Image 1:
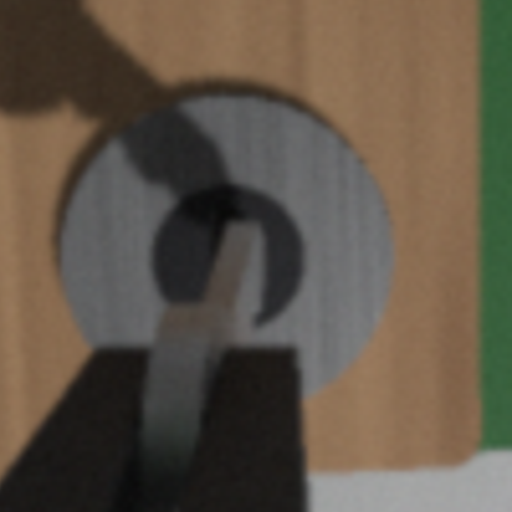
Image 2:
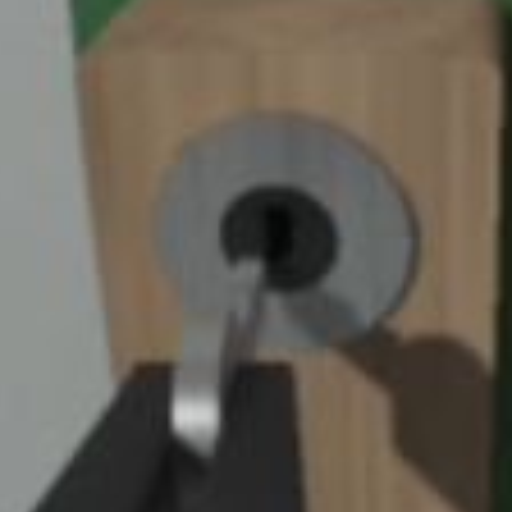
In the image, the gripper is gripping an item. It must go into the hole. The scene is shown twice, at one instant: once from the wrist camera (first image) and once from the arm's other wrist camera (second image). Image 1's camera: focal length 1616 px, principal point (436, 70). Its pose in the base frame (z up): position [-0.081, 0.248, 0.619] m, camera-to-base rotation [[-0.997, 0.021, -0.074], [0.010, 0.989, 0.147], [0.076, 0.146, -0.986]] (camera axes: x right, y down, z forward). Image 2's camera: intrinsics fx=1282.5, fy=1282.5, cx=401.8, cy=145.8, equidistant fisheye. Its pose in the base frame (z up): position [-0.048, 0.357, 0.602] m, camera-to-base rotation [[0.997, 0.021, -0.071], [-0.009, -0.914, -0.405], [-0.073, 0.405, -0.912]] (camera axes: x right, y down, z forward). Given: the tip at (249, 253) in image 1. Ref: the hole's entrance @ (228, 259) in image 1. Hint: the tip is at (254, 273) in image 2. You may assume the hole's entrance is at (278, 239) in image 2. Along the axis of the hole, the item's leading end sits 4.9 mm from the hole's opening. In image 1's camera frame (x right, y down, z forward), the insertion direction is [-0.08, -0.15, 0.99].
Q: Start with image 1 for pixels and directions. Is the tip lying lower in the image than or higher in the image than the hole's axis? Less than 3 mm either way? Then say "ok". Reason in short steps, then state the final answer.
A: Tip at (249, 253), hole at (228, 259)
Gap along the axis ≈ 4.9 mm
Pushed straight in, it lands at (251, 240)
Its miss has a component of 19.0 px up in the image
Scale that way ≈ 10.54 px/mm
Offset = 19.0 / 10.54 = 1.8 mm
Answer: ok
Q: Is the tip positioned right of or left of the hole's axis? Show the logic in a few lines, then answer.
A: Tip at (249, 253), hole at (228, 259)
Gap along the axis ≈ 4.9 mm
Pushed straight in, it lands at (251, 240)
Its miss has a component of 22.9 px right
Scale that way ≈ 10.9 px/mm
Offset = 22.9 / 10.9 = 2.1 mm
Answer: right
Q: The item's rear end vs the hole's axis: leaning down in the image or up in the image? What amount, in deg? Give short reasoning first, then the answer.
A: Tip at (249, 253)
30 mm back along its center line: (203, 416)
If it were straight, that would be at (233, 362)
The difference has a component of 54.6 px down in the image
At about 13.48 px/mm, that's 54.6 / 13.48 = 4.1 mm
Its rear end leans asin(4.1 / 30) = 8° that way, so its tip points up in the image
Answer: down, 8°
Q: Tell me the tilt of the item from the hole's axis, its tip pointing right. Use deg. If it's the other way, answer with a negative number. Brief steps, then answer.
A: Tip at (249, 253)
30 mm back along its center line: (203, 416)
If it were straight, that would be at (233, 362)
The difference has a component of 31.3 px left
At about 14.14 px/mm, that's 31.3 / 14.14 = 2.2 mm
Its rear end leans asin(2.2 / 30) = 4° that way, so its tip points right
Answer: 4
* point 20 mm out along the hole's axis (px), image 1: (216, 324)
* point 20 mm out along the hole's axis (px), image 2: (248, 331)
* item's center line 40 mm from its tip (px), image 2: (205, 448)
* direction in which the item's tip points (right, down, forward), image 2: [0.00, -0.28, 0.96]
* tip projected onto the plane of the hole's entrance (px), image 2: (261, 252)
